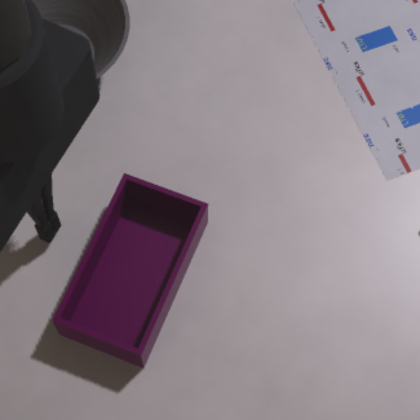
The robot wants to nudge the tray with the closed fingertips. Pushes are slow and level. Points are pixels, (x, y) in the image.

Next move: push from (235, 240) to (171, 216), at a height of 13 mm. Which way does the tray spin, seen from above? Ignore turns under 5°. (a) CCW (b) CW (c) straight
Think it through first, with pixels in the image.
In the image, it goes mostly left.
The center of mass is at (134, 271).
The push's line passes above the center of mass.
Pushing left, above the center of mass, turns it counterclockwise.
Answer: a
